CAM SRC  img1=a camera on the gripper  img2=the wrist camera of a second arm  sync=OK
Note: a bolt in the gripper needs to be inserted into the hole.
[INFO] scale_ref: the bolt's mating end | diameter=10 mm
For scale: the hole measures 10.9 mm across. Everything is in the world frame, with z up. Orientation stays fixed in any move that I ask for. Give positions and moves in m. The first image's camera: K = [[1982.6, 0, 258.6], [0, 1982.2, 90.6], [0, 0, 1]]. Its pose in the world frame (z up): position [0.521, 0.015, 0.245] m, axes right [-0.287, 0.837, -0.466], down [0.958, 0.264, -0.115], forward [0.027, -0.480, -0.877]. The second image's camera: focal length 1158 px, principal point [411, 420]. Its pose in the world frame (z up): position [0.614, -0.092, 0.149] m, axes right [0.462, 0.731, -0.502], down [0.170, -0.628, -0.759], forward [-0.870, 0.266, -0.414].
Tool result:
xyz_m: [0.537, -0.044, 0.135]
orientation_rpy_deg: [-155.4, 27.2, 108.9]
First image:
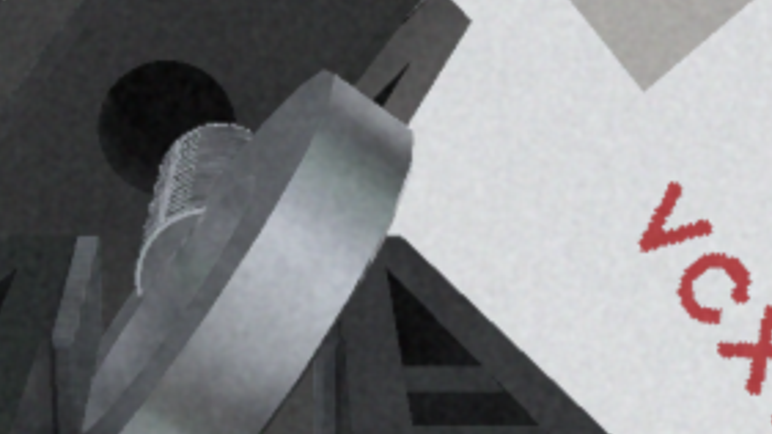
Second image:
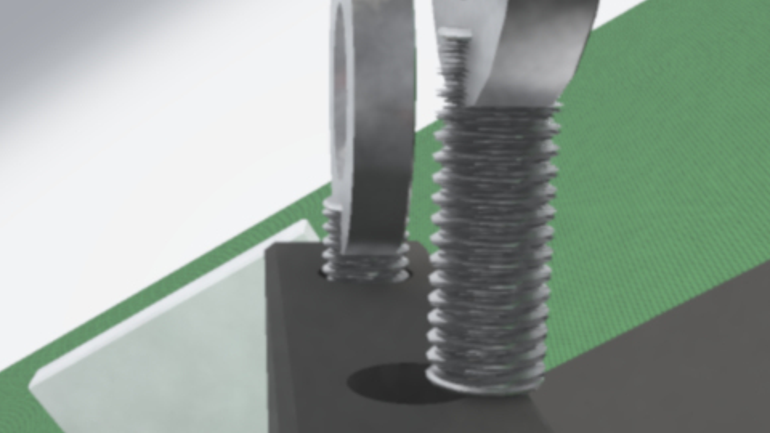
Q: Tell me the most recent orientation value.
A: [-155.4, 27.2, 108.9]
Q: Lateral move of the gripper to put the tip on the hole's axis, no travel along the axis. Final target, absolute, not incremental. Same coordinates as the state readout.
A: [0.534, -0.048, 0.138]
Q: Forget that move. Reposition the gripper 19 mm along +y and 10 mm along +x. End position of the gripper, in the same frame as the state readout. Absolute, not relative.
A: [0.547, -0.025, 0.135]
